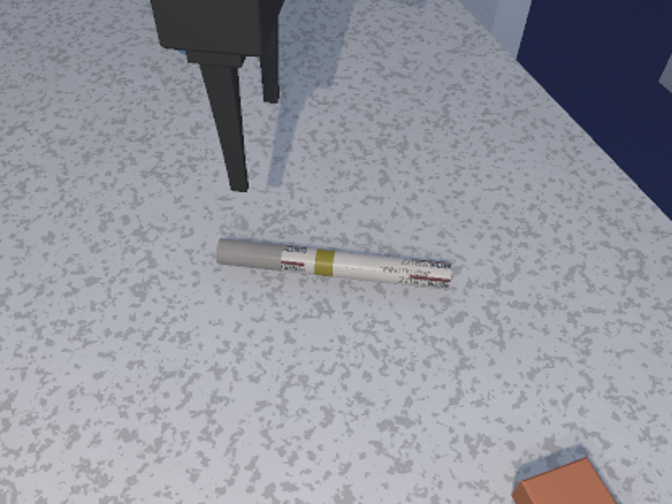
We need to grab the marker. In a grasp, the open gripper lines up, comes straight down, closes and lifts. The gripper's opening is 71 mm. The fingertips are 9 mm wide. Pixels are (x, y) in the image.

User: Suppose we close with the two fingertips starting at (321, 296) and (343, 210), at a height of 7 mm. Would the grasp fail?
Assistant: No.
